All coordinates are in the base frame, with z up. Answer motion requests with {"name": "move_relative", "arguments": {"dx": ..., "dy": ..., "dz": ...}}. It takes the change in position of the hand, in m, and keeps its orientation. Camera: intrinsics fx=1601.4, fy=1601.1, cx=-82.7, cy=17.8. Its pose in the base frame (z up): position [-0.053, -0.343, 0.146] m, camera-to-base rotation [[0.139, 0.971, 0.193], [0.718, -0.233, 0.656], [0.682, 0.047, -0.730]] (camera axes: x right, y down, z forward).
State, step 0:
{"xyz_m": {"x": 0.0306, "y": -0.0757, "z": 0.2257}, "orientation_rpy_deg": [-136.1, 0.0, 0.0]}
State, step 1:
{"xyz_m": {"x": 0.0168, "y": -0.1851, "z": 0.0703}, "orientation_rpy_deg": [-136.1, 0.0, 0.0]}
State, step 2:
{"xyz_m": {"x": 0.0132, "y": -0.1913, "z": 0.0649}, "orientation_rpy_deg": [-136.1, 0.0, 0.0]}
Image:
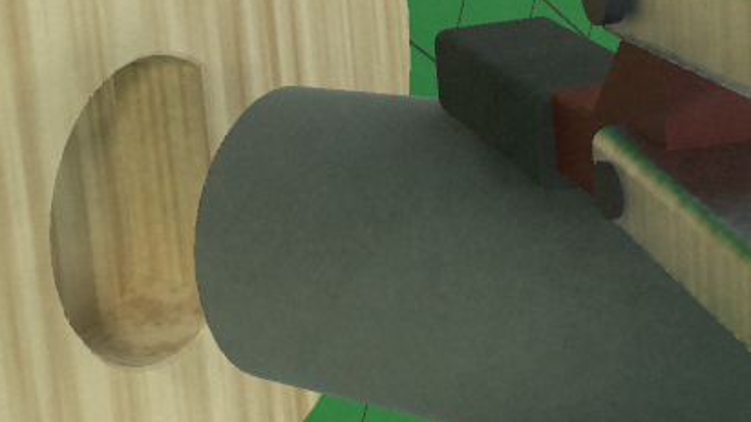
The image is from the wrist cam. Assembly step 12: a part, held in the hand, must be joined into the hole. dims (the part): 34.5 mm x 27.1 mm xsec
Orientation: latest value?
[-136.1, 0.0, 0.0]
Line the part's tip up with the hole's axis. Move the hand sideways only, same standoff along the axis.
{"name": "move_relative", "arguments": {"dx": -0.0005, "dy": -0.0014, "dz": 0.0000}}
